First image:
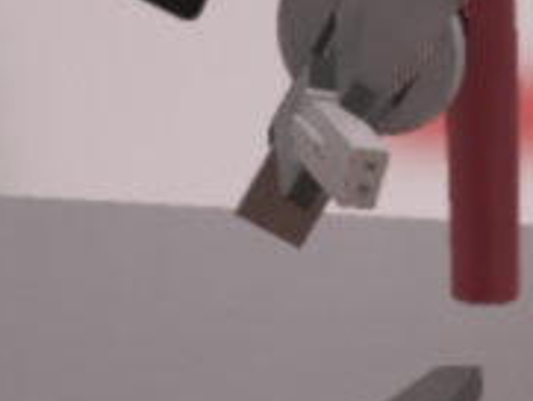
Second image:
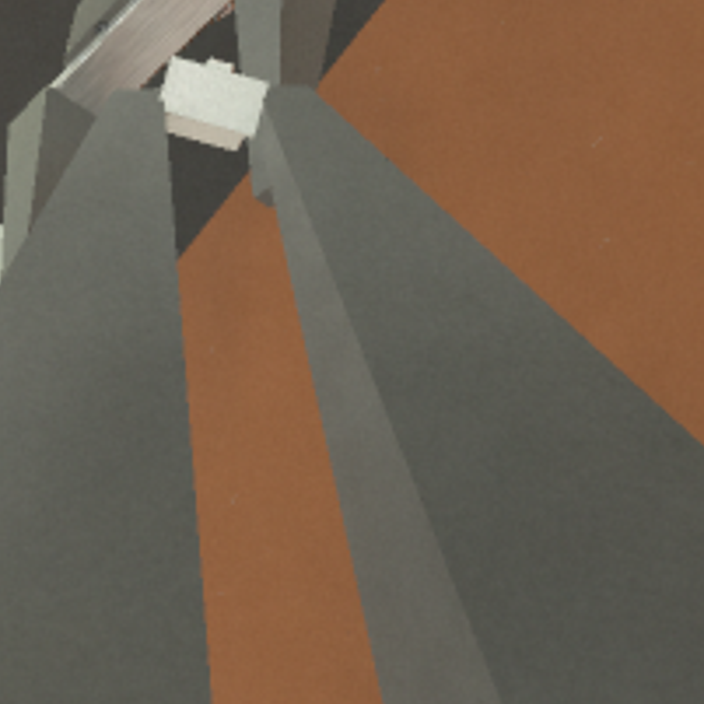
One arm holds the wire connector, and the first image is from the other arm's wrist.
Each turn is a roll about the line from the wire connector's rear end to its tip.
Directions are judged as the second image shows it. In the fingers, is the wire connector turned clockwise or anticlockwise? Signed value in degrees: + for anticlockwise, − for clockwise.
-17

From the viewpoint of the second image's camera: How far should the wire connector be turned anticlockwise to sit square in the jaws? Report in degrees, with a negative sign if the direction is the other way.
+17

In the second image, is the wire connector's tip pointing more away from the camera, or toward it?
away
